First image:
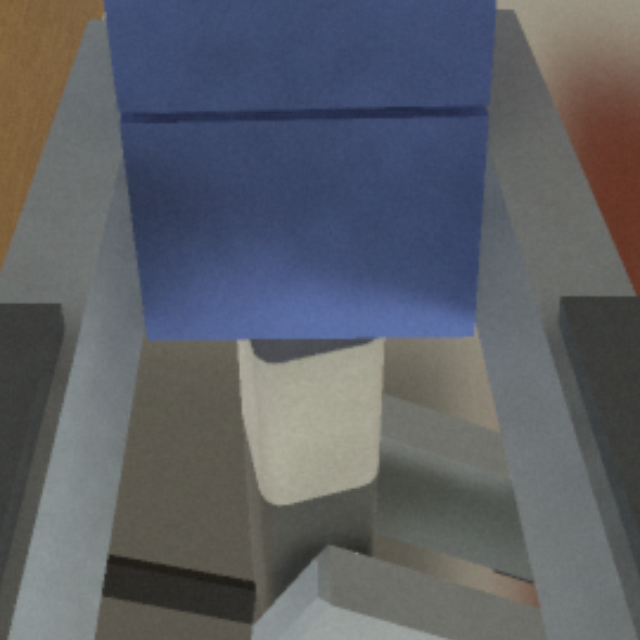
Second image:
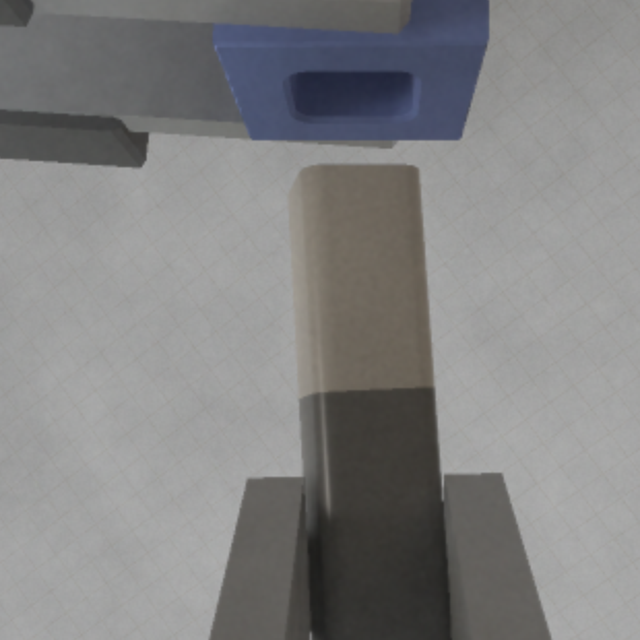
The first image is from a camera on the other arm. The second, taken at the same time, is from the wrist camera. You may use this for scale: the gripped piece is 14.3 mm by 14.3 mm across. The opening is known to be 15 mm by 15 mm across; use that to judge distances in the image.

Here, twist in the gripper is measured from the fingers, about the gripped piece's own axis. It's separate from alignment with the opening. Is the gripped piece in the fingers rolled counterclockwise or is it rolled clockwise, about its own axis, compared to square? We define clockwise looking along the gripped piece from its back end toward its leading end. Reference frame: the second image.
clockwise
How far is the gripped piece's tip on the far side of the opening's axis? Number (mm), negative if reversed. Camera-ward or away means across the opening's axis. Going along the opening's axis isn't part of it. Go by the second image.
+0.2
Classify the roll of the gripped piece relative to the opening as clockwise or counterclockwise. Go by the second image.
clockwise
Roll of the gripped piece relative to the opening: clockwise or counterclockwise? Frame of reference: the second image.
clockwise
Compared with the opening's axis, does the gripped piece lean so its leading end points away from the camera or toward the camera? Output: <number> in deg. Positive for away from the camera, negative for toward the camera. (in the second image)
-1
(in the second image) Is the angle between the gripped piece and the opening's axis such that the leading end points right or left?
left
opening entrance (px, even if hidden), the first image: (305, 221)
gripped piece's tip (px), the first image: (306, 295)
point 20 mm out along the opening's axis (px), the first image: (310, 356)
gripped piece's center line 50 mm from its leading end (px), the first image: (309, 544)
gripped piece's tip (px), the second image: (351, 182)
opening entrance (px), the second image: (352, 99)
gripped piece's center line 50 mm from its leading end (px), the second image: (377, 603)
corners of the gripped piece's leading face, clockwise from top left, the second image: (302, 163), (425, 164), (392, 199), (284, 199)
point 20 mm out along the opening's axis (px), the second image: (350, 258)
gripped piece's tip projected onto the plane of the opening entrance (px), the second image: (352, 99)
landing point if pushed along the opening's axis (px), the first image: (304, 221)
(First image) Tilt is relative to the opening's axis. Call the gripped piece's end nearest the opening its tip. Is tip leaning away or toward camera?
toward
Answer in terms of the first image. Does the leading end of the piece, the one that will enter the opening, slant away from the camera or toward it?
toward
